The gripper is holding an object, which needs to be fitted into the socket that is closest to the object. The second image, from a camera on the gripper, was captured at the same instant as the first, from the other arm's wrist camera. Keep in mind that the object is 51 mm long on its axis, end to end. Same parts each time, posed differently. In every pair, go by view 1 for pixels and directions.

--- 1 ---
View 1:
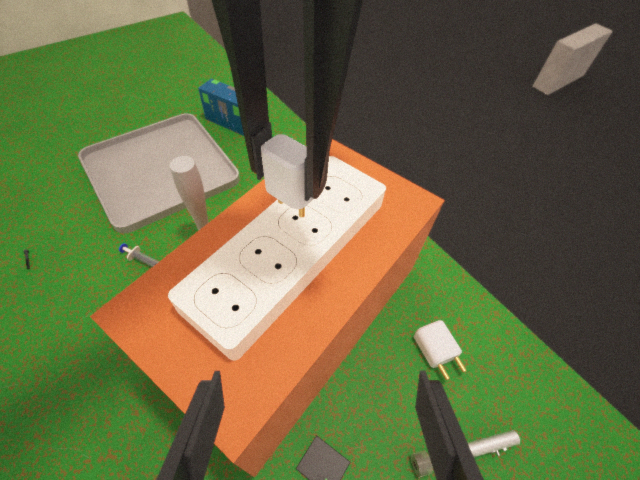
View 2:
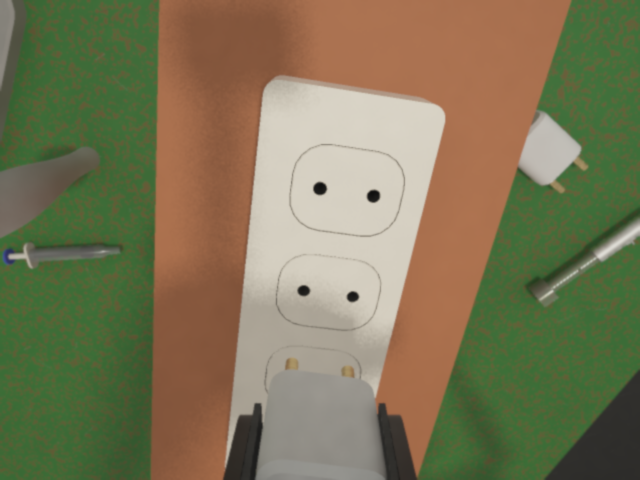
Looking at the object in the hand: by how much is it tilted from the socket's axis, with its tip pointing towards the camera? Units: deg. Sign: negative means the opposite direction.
1

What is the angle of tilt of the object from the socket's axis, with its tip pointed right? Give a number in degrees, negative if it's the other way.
1

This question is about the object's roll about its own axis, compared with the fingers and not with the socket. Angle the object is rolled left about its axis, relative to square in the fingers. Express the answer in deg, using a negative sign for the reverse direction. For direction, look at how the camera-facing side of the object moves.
10

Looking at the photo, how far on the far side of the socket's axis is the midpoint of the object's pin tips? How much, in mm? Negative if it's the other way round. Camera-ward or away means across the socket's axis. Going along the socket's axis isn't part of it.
-8.3

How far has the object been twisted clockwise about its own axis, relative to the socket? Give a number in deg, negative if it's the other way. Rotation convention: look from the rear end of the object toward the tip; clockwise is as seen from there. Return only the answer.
1
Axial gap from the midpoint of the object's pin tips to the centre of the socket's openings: 27.5 mm

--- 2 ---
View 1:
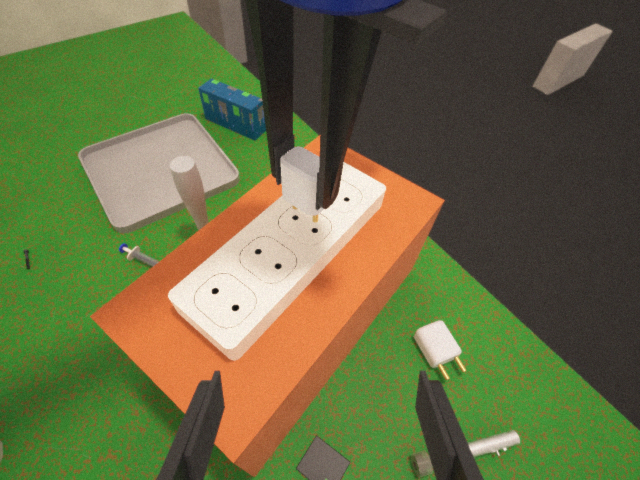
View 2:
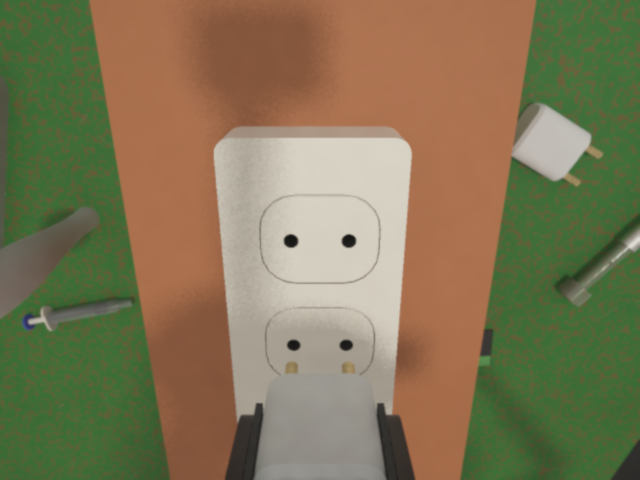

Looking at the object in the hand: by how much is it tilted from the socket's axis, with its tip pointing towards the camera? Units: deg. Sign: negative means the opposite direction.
0

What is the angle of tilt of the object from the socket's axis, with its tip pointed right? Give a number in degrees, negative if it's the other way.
0

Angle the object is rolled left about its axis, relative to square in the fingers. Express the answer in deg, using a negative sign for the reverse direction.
0

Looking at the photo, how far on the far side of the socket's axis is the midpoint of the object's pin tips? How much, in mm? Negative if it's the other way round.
0.0

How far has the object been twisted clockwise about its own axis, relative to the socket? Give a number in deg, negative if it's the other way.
0
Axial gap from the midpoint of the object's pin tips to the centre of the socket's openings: 11.7 mm

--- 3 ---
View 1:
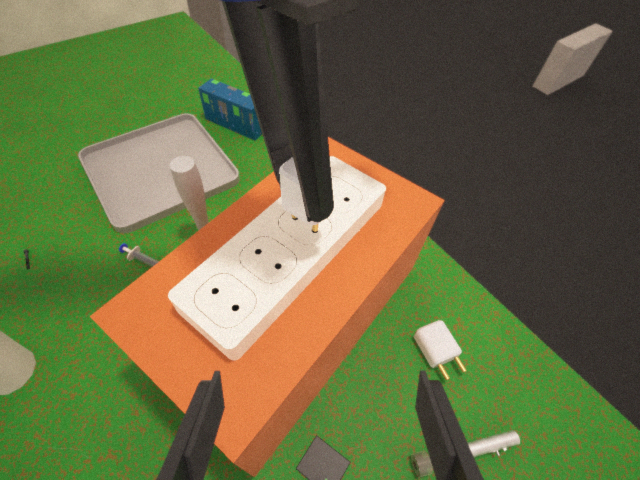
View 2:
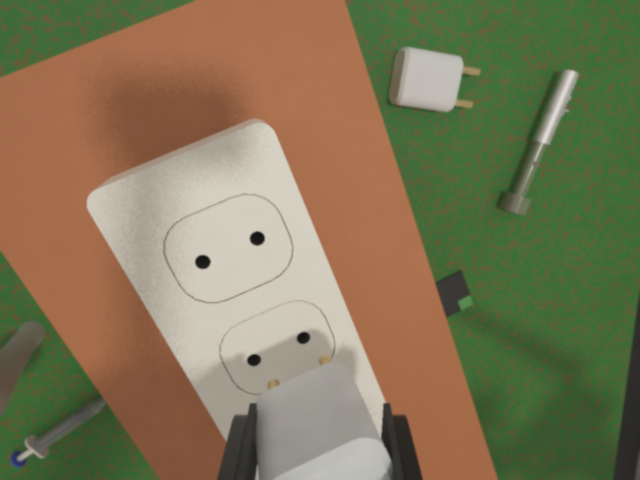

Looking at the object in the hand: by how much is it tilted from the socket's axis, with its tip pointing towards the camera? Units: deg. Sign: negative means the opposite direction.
0

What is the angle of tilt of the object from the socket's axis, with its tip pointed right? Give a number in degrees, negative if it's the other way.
0

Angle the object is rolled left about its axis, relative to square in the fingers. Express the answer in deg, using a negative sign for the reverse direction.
-22

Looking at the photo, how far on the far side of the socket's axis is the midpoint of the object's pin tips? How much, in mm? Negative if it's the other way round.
-6.7

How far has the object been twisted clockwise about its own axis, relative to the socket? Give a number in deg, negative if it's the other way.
-1
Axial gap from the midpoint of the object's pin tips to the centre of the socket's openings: 9.9 mm

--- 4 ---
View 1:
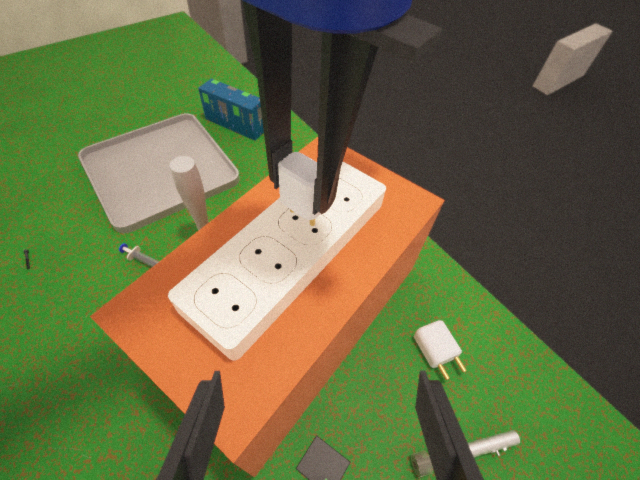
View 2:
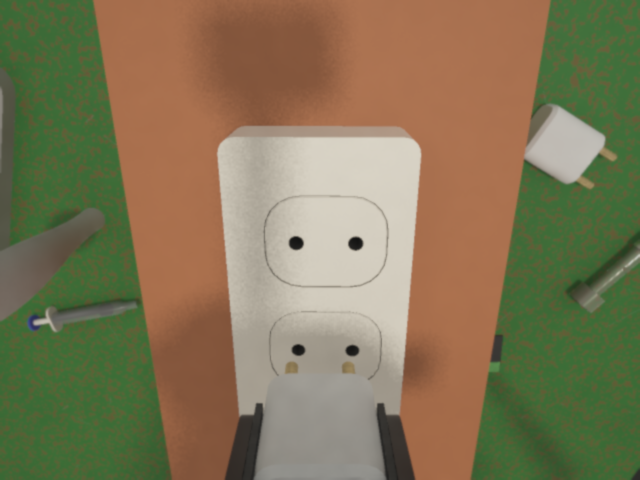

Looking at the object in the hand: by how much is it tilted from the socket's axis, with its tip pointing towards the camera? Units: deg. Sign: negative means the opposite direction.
-1

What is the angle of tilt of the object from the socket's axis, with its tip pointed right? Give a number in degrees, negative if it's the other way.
-1

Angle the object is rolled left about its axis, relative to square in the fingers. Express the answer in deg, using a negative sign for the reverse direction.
0

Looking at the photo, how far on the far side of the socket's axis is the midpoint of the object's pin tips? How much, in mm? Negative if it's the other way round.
0.4

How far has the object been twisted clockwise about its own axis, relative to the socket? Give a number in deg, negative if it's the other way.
0
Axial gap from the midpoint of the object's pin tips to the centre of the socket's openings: 7.4 mm

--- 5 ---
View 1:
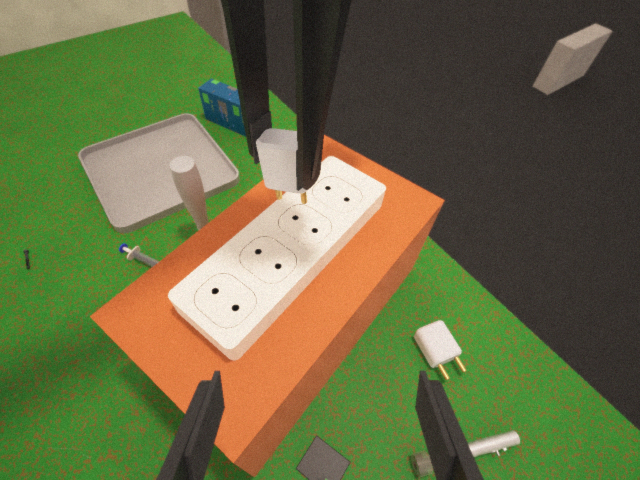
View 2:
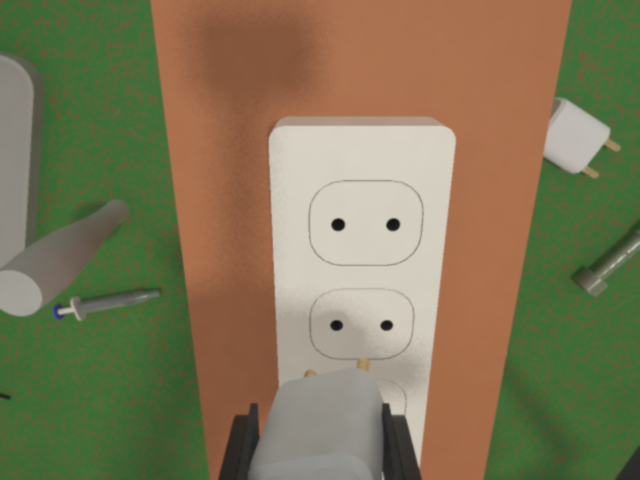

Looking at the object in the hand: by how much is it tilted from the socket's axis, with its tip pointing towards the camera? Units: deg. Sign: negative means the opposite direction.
7

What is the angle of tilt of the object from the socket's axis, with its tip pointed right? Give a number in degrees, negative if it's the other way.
6

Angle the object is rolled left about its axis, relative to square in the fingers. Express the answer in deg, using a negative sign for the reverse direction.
-21

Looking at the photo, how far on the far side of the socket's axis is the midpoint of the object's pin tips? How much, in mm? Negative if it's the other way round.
4.4

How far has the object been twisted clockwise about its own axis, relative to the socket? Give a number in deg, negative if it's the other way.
-21
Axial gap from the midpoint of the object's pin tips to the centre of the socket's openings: 21.9 mm
